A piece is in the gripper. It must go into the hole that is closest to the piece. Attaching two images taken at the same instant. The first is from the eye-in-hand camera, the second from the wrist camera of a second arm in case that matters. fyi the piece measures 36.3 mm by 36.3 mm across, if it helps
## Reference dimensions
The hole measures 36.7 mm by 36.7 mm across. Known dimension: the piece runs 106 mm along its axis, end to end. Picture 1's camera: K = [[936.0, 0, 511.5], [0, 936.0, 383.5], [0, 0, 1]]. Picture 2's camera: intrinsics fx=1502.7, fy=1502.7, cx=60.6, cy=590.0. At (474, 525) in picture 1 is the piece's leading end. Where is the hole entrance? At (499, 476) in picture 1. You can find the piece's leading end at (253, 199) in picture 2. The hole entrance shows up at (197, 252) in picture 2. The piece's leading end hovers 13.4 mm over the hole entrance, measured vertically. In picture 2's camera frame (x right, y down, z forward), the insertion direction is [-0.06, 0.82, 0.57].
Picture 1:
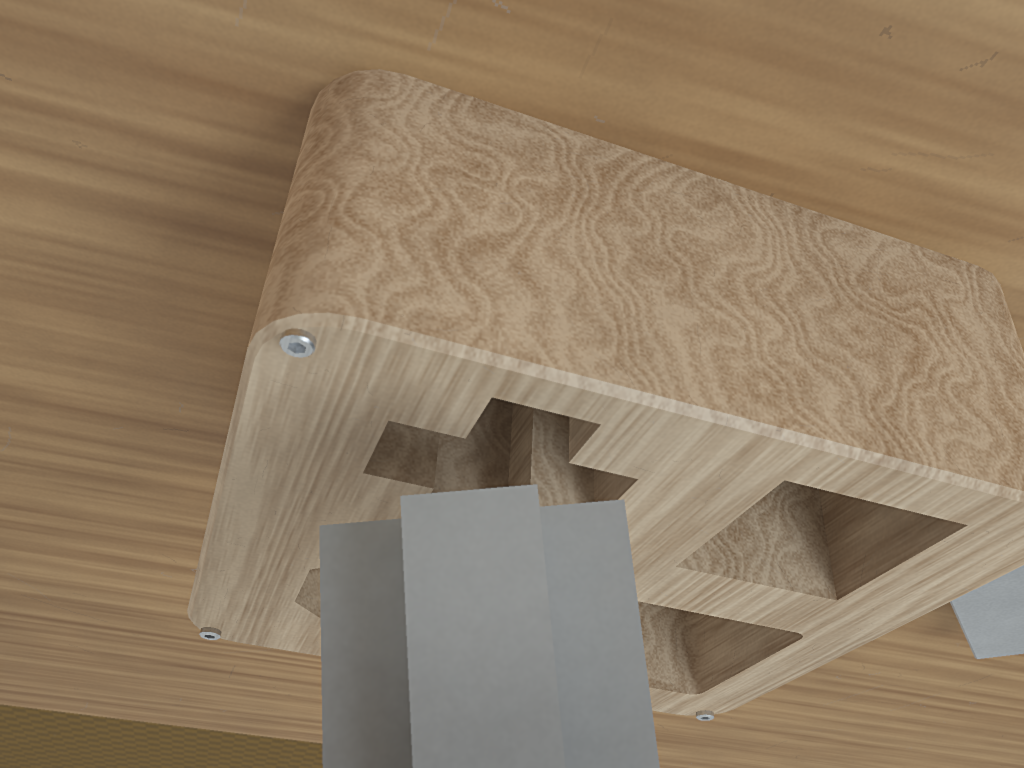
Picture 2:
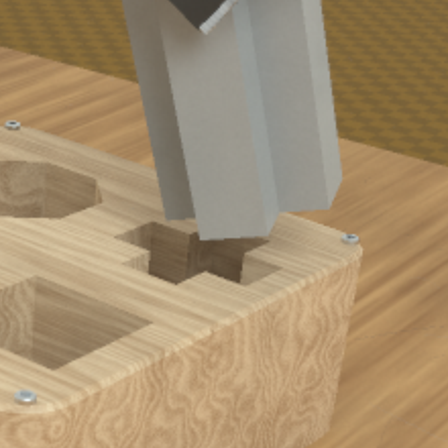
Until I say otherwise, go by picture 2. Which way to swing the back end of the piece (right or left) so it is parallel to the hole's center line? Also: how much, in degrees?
right, 16°

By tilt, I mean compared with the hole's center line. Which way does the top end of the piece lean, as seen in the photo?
Left
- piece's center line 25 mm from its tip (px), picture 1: (490, 736)
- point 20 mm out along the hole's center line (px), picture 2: (207, 165)
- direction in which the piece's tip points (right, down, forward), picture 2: [0.23, 0.78, 0.59]

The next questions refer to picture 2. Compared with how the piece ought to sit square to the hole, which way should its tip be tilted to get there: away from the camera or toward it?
Toward it

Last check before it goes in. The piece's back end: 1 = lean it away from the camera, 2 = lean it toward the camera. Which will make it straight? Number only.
1
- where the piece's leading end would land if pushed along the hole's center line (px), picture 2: (245, 257)
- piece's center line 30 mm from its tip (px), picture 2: (231, 65)

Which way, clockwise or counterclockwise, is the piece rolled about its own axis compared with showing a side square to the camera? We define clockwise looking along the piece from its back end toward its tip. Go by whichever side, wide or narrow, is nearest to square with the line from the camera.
clockwise

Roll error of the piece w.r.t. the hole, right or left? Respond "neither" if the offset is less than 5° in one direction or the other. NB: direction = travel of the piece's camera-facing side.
right
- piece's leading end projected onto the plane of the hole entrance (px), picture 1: (481, 435)

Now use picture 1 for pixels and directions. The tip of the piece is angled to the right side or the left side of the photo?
It is angled to the left side.

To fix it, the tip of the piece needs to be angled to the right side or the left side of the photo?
It needs to be angled to the right side.
